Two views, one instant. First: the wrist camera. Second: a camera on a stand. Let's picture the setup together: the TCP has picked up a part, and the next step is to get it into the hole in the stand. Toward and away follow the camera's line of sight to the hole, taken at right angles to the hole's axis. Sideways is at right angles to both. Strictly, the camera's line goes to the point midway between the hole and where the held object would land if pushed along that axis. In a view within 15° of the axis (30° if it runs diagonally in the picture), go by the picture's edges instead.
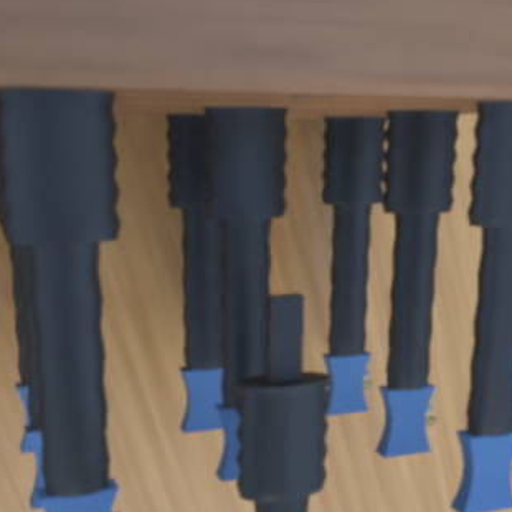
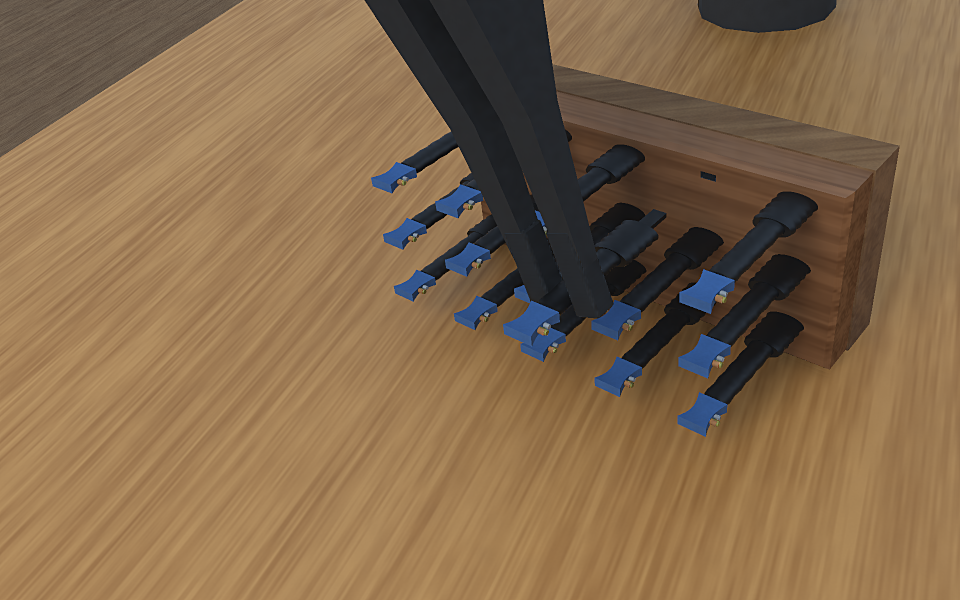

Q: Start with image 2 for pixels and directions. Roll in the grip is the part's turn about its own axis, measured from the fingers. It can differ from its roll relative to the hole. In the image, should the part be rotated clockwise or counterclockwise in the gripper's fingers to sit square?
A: counterclockwise
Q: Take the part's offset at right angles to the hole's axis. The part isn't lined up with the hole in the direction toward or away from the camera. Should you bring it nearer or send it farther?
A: Nearer
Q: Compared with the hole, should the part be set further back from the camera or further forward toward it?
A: Further forward
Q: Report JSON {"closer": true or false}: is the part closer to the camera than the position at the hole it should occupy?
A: {"closer": false}
